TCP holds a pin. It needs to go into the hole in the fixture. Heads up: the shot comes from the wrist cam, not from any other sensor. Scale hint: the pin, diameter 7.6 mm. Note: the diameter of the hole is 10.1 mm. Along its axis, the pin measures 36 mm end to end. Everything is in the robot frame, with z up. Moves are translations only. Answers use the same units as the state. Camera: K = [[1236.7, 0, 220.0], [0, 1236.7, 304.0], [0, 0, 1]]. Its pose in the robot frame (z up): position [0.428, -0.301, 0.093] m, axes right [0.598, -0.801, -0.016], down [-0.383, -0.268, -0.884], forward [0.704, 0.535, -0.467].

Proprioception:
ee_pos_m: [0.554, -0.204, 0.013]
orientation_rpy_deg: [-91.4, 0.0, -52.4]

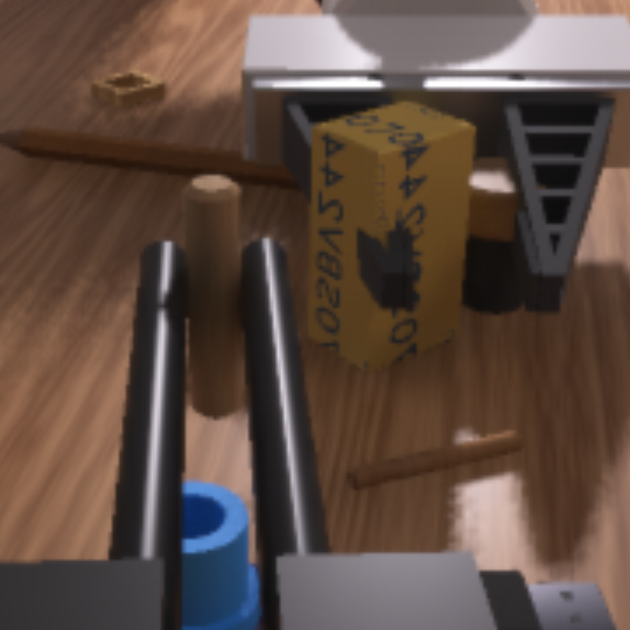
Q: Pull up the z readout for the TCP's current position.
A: 0.013 m
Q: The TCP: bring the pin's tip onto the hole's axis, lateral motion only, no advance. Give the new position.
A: [0.545, -0.206, 0.013]
